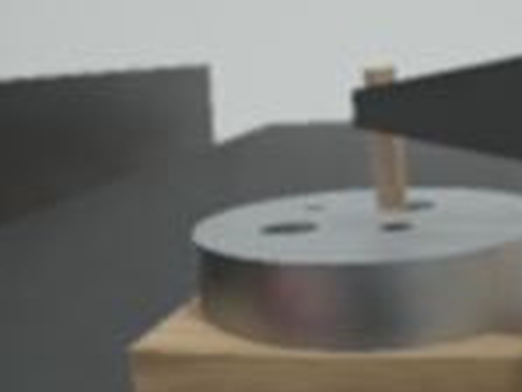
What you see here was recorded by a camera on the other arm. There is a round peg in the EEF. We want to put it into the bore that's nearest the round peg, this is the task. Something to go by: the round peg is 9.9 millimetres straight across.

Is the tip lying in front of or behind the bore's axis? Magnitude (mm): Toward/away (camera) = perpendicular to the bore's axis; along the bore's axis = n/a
Unclear from this view: somewhere between 4.0 mm in front and 18.0 mm behind. I'd look again from closer, or from another side.

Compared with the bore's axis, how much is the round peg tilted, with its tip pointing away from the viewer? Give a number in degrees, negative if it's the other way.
+5

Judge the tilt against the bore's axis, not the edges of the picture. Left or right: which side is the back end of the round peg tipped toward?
Left

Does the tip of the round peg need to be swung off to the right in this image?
No.
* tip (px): [392, 208]
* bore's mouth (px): [395, 226]
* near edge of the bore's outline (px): [395, 230]
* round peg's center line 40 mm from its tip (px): [379, 78]
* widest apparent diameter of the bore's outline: 36 px
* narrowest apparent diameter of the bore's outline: 7 px
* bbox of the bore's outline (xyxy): [377, 222, 413, 230]
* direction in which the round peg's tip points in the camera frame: [0.10, 0.98, 0.17]
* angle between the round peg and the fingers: 90°
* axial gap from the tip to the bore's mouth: 6.0 mm
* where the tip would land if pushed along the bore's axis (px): [393, 227]
